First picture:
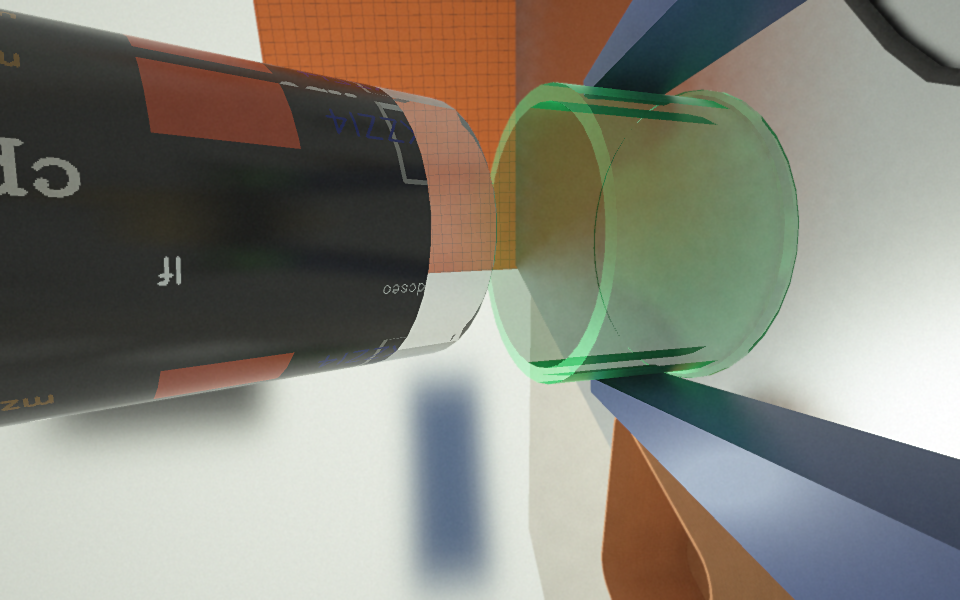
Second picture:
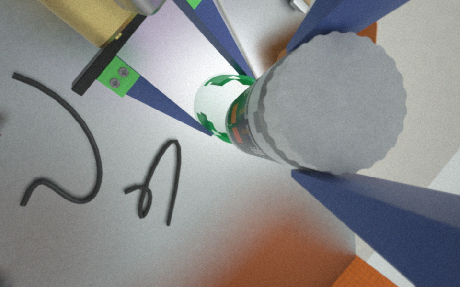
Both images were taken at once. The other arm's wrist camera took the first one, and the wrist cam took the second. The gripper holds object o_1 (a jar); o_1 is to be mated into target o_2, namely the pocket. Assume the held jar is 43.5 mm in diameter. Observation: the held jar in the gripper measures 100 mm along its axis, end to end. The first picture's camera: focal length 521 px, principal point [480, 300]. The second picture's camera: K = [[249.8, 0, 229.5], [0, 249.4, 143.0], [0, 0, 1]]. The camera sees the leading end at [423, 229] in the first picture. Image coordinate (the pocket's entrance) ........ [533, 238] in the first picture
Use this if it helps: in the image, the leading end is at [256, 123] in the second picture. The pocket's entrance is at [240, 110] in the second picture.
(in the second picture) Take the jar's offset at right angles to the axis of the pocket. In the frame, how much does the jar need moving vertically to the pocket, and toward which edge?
4.4 mm, toward the top edge
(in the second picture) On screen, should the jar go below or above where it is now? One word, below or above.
above
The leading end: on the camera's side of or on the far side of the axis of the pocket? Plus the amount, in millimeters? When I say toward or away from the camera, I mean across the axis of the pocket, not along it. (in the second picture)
5.7 mm to the far side
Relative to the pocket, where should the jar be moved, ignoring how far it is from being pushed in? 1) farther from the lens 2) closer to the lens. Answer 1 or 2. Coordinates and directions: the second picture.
2
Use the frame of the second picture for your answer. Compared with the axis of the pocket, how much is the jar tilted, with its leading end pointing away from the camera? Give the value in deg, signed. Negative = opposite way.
+18
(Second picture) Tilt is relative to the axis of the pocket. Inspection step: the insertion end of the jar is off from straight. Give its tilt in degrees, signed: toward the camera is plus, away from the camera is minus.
-18°
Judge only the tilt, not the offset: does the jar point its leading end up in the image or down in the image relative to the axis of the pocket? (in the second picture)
Down
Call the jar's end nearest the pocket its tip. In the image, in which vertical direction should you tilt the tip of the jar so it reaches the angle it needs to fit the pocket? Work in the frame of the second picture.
Up
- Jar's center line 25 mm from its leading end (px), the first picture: [280, 227]
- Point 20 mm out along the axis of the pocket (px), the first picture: [422, 238]
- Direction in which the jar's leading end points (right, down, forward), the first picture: [0.77, -0.08, 0.64]
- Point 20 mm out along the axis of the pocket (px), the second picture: [252, 115]
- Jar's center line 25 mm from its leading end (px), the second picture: [266, 120]
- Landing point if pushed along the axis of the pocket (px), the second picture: [244, 118]
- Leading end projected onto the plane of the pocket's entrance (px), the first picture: [517, 230]
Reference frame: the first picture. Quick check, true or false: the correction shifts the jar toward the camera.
True
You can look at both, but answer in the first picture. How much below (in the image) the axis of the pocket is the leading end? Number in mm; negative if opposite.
-1.4
